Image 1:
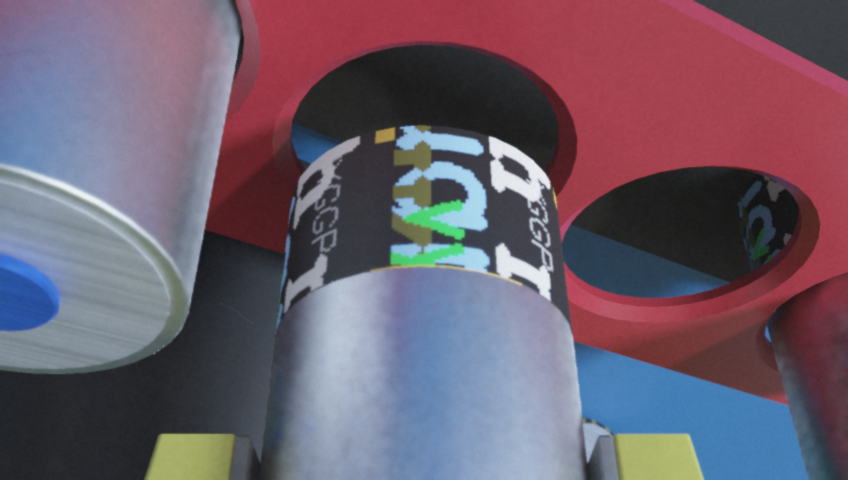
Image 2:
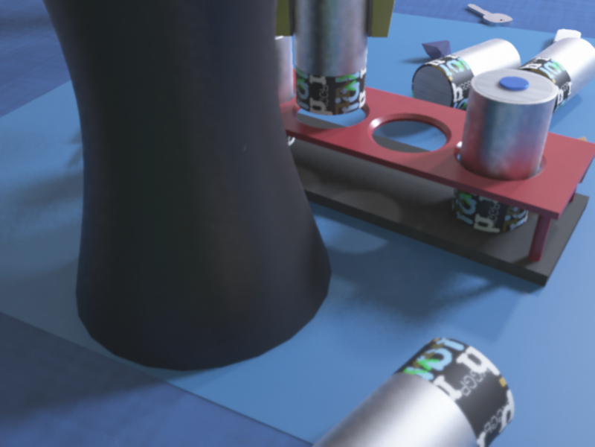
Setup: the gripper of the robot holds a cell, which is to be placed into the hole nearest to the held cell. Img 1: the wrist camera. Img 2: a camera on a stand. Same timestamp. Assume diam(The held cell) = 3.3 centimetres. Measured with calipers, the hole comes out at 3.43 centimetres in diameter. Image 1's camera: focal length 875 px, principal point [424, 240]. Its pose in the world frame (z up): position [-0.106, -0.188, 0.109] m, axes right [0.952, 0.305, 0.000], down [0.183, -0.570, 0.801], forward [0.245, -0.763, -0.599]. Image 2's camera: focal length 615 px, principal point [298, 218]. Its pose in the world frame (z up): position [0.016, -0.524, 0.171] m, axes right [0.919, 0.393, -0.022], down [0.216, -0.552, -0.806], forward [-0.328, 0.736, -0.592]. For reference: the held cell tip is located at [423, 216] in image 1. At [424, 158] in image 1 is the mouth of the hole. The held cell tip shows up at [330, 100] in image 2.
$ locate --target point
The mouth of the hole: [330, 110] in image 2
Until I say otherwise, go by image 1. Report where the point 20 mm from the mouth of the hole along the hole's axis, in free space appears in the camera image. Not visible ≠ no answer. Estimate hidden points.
[425, 290]

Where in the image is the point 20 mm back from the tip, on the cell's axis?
[423, 357]

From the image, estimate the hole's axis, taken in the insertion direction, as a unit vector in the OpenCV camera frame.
[0.00, -0.80, 0.60]

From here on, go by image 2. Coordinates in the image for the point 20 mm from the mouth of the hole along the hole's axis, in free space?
[331, 71]

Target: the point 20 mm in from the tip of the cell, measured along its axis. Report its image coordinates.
[330, 60]

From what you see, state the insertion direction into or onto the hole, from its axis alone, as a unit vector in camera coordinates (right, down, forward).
[0.02, 0.81, 0.59]

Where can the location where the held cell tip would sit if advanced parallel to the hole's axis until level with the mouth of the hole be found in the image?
[330, 113]

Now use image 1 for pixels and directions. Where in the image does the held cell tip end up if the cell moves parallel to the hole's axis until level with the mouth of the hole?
[423, 175]

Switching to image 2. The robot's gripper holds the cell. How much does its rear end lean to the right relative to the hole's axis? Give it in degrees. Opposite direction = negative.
0

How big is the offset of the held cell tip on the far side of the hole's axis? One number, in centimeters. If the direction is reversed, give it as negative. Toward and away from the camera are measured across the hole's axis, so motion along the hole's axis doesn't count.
-0.32

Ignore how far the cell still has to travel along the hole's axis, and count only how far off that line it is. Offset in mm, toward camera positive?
3.2 mm

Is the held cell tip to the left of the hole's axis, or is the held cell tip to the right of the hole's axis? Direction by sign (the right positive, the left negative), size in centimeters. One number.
-0.03

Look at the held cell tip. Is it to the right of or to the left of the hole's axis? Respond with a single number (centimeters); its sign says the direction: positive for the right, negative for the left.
-0.03
